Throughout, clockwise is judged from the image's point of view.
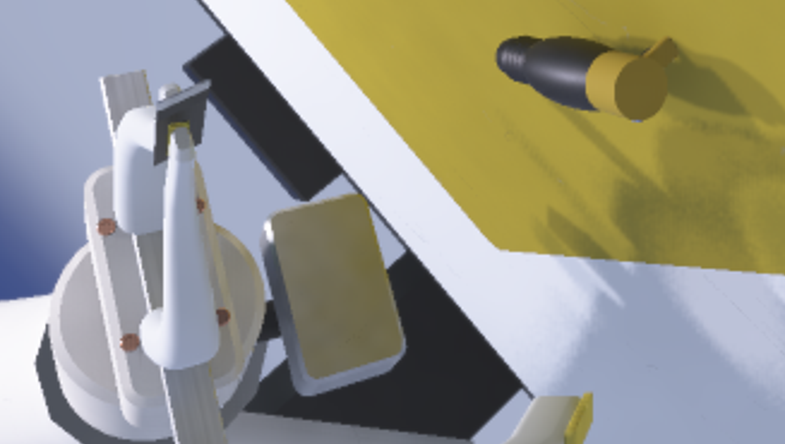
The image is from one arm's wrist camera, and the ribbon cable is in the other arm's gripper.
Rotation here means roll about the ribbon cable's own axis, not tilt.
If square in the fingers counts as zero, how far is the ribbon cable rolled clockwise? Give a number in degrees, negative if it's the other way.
-16

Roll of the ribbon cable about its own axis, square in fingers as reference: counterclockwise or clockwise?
Counterclockwise
